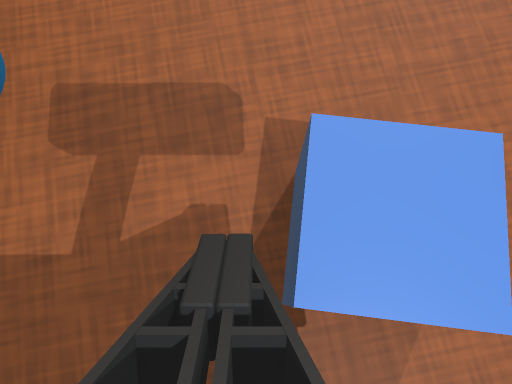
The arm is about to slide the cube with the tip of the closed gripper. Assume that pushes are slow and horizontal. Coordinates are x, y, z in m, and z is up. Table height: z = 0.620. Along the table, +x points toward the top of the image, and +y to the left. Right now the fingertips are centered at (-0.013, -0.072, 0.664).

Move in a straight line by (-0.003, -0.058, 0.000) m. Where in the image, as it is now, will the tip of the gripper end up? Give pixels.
(416, 265)

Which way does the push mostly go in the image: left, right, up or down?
right

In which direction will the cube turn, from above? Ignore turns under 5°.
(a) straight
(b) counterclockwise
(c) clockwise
b
